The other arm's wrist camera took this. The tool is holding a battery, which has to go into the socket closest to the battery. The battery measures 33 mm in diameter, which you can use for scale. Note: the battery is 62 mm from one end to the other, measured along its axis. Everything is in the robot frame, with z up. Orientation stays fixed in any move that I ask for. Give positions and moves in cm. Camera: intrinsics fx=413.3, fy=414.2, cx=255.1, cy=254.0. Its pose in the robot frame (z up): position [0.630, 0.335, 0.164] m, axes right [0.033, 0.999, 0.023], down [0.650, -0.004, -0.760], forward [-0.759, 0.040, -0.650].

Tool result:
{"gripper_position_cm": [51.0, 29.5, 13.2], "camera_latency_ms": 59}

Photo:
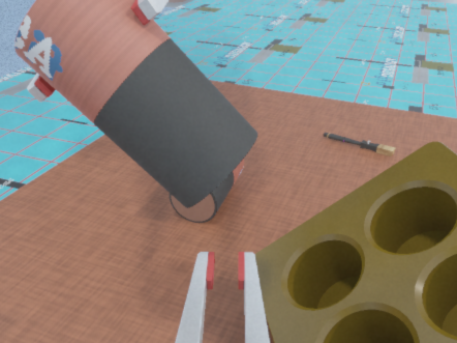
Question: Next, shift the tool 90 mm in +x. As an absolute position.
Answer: [60.0, 29.5, 13.2]
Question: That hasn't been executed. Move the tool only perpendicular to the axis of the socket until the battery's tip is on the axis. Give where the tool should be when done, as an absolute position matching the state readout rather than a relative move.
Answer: [50.8, 30.0, 13.5]
